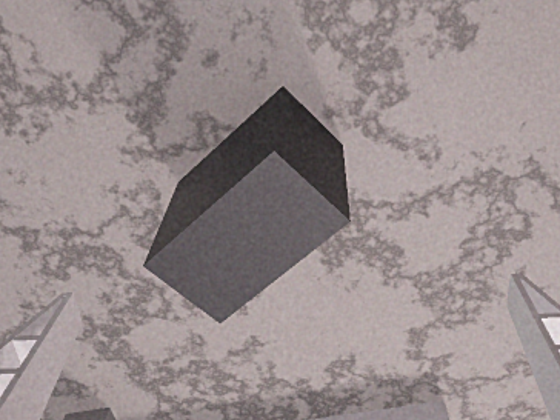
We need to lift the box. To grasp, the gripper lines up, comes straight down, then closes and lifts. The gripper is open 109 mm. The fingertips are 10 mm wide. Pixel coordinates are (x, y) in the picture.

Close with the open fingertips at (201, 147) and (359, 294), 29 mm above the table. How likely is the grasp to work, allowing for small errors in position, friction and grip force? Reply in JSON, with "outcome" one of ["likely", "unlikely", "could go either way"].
{"outcome": "likely"}
